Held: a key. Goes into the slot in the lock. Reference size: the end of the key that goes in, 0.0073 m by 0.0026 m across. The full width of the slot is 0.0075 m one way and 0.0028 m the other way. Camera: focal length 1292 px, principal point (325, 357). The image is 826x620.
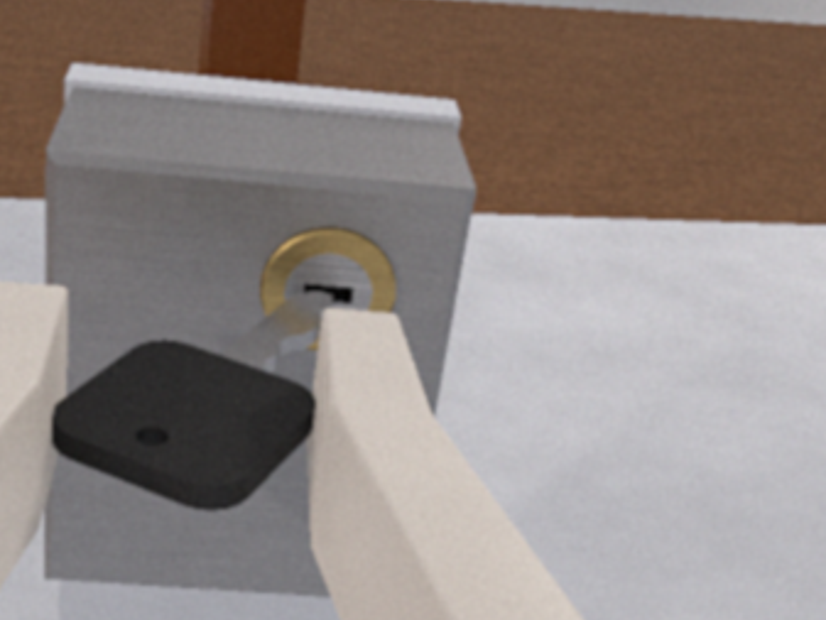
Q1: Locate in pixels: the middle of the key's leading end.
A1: (324, 300)
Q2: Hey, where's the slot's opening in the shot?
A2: (328, 293)
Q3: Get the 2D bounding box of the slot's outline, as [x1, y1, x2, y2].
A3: [302, 283, 354, 303]
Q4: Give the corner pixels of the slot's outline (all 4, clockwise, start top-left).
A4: (304, 283), (354, 287), (351, 303), (302, 299)
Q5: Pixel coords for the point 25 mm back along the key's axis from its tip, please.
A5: (243, 370)
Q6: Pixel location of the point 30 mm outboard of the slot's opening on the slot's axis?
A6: (336, 398)
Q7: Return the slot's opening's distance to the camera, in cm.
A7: 19.5 cm
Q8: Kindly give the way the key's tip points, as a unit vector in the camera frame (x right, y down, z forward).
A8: [0.44, -0.41, 0.80]
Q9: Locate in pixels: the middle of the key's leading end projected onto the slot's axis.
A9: (328, 298)
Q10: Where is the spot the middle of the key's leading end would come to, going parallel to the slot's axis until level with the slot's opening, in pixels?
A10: (324, 295)
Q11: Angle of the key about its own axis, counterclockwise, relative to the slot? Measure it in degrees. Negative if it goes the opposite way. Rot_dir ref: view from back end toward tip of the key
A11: 0
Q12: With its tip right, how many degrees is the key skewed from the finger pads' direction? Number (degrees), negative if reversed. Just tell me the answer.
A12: 28
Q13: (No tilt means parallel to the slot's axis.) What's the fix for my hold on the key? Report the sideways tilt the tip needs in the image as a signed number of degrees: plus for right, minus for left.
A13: -28°
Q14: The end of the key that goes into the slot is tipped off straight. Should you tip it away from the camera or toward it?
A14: toward
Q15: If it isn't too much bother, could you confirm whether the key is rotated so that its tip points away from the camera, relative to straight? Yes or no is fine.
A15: Yes
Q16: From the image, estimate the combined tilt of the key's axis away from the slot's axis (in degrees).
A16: 28
